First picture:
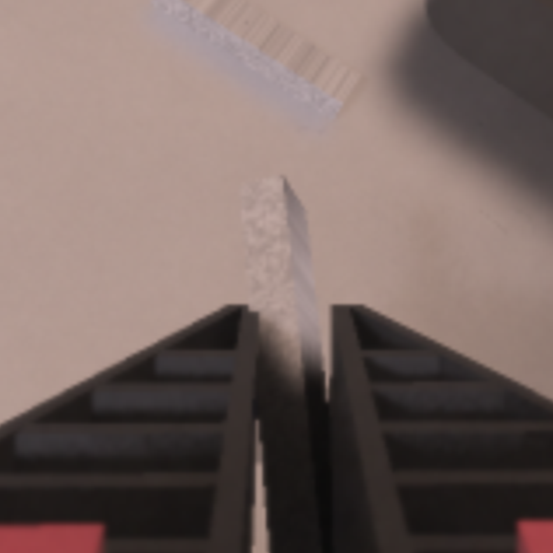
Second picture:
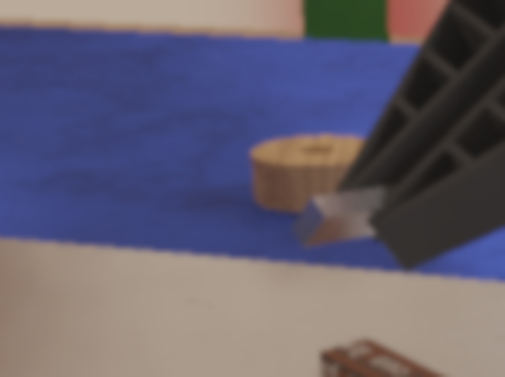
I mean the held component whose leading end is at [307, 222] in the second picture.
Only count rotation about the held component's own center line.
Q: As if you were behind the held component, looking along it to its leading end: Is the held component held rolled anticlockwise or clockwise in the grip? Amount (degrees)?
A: 18° anticlockwise
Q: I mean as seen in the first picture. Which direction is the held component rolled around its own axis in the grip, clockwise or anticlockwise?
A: anticlockwise
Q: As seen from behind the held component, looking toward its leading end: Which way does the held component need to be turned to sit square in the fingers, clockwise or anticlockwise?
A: clockwise
